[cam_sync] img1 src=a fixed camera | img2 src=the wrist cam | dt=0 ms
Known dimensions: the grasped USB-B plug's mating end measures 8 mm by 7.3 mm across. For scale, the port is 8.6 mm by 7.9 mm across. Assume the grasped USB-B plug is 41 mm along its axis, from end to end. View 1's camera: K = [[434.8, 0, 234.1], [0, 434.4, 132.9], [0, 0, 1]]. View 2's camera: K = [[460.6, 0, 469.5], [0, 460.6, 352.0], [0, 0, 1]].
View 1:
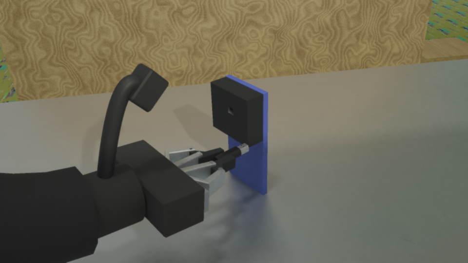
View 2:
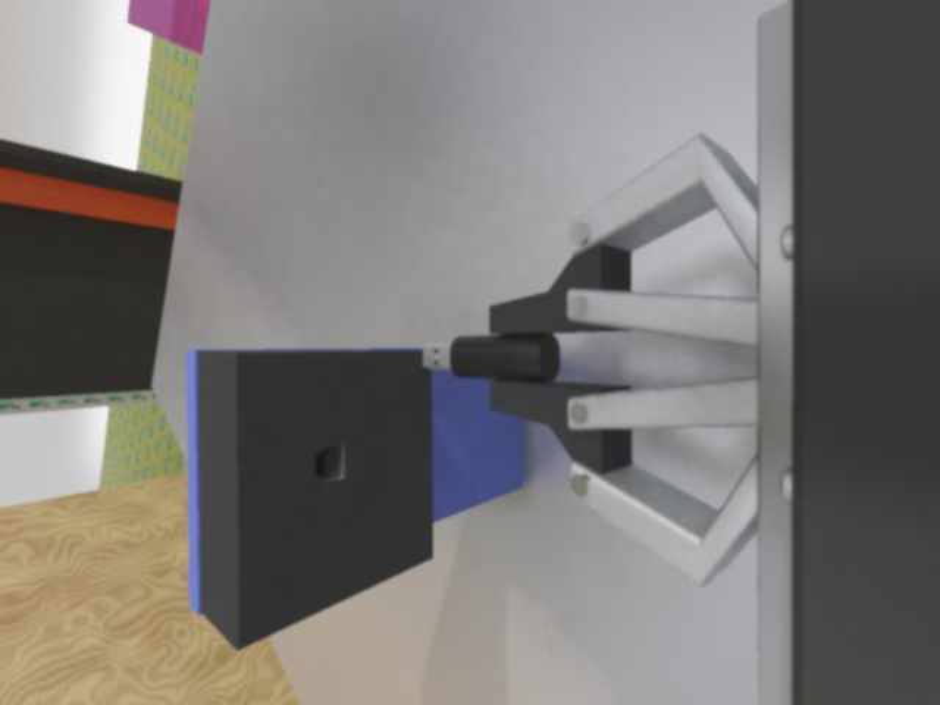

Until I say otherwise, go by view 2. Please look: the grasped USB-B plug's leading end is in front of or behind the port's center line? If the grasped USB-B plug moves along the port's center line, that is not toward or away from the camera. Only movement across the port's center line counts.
behind
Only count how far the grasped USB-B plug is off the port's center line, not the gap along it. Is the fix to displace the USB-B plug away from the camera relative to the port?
No
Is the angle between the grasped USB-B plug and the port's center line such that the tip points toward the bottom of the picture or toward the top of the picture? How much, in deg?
0°
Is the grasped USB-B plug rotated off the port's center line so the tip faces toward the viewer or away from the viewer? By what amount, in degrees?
toward, 2°
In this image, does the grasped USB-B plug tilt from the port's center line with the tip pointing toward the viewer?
yes
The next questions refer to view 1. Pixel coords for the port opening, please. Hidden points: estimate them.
[230, 110]
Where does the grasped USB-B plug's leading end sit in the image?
[246, 146]
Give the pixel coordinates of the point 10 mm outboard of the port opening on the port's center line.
[223, 113]
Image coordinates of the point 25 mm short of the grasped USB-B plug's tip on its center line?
[228, 155]
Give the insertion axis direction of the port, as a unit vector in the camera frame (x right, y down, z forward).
[0.78, -0.34, 0.53]
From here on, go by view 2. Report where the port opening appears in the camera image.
[330, 464]
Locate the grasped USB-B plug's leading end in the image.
[431, 356]
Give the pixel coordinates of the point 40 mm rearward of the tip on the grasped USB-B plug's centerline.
[545, 357]
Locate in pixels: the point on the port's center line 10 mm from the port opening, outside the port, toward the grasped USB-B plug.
[353, 471]
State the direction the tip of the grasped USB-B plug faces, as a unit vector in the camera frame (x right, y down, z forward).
[-0.76, 0.00, 0.65]
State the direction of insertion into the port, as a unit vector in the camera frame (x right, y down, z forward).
[-0.74, 0.00, 0.67]
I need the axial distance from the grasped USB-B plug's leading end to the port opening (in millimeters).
0.2 mm
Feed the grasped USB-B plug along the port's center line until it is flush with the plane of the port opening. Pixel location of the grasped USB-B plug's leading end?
[430, 356]
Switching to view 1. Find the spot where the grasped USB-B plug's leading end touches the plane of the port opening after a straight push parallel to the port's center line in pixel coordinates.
[246, 146]
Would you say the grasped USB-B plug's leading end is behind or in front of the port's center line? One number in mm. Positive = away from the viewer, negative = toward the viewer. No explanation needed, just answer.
-0.4
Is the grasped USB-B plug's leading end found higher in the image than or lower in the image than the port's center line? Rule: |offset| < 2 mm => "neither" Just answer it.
lower
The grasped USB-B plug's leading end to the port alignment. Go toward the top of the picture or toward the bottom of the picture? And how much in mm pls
up, 43.4 mm
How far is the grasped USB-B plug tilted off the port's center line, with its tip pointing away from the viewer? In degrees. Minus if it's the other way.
-1
